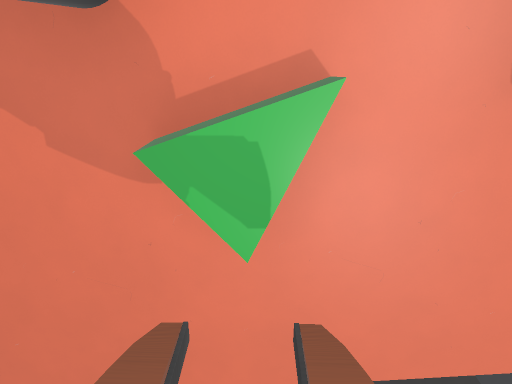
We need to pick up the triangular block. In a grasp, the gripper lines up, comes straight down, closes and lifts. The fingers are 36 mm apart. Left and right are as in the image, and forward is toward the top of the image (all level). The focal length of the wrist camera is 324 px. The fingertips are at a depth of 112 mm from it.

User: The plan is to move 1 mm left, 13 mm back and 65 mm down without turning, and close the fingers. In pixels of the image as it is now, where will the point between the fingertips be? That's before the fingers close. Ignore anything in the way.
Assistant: (247, 260)

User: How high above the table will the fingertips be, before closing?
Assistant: 18 mm

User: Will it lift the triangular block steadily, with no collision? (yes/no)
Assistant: no

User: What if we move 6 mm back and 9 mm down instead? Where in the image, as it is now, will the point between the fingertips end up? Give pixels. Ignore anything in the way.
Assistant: (242, 325)
